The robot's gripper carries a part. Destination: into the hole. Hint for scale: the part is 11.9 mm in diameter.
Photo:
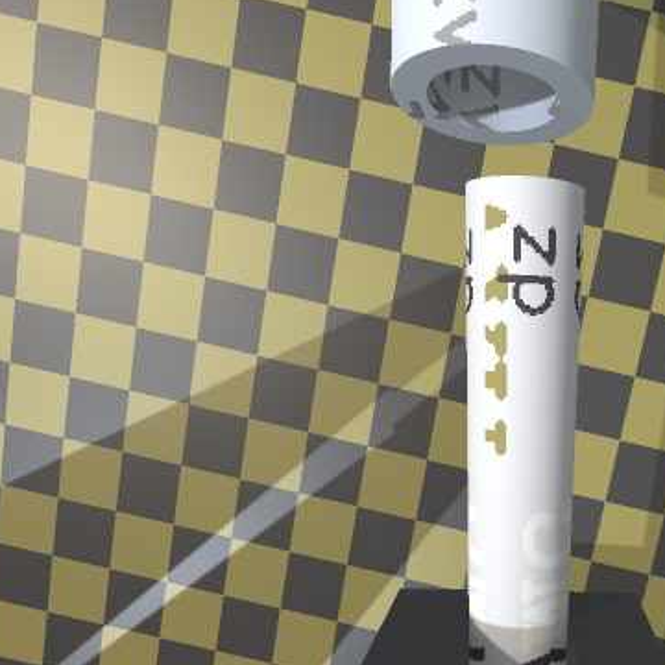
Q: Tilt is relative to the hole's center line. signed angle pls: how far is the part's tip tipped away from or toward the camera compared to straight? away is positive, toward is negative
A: -9°
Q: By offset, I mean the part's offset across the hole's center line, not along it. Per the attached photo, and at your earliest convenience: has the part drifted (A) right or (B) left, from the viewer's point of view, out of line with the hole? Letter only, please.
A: A
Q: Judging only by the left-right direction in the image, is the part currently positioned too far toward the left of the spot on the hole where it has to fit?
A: No
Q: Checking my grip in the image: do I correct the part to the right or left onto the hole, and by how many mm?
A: Left, 3 mm
